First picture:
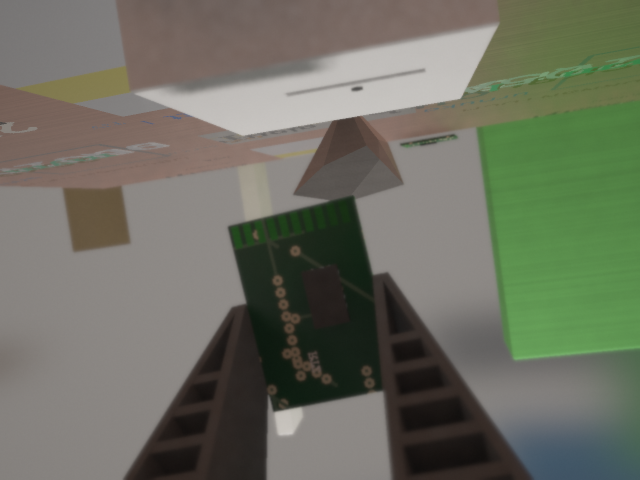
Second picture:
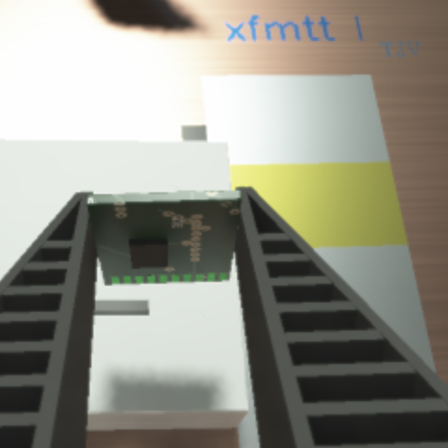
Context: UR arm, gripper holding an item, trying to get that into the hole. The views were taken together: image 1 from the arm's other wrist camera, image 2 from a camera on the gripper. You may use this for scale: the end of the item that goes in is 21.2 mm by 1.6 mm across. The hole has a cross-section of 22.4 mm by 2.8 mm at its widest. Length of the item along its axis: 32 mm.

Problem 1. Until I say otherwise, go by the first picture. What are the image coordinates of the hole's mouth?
(354, 82)
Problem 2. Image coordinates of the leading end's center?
(290, 210)
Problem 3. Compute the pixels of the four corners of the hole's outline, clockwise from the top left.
(284, 93), (425, 68), (425, 72), (287, 96)
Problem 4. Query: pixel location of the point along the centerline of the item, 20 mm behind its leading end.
(319, 330)
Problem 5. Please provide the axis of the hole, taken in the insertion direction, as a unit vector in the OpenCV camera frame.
[-0.14, -0.99, -0.05]
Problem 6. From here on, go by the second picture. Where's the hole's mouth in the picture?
(89, 307)
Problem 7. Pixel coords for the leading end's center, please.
(166, 279)
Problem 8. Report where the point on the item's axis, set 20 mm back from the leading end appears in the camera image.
(165, 231)
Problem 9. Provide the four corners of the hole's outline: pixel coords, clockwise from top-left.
(30, 300), (148, 300), (149, 314), (29, 315)
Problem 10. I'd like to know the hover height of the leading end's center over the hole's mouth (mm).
18.5
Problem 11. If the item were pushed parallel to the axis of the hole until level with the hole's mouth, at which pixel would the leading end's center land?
(158, 314)
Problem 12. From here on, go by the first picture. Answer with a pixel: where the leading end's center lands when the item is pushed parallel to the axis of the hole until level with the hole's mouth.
(273, 95)
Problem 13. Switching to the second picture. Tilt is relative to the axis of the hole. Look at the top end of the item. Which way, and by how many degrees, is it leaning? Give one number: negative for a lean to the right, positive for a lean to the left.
+5°
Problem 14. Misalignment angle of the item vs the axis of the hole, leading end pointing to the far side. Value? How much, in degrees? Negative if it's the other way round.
1
